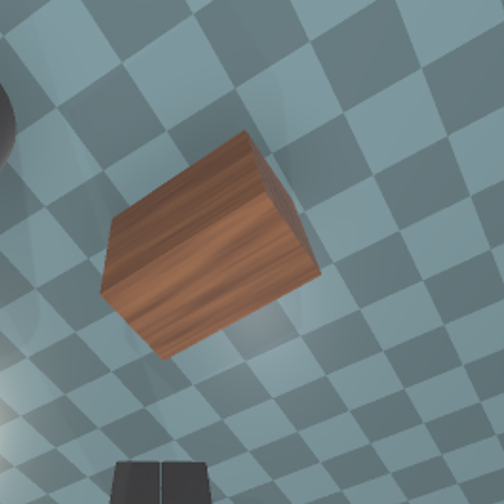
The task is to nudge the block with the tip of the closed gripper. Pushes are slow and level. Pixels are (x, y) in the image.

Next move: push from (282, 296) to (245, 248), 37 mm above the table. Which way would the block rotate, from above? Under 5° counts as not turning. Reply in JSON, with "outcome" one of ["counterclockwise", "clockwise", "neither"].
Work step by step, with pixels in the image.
In the image, it goes mostly up.
The center of mass is at (205, 243).
The push's line passes right of the center of mass.
Pushing up, right of the center of mass, turns it counterclockwise.
Answer: {"outcome": "counterclockwise"}
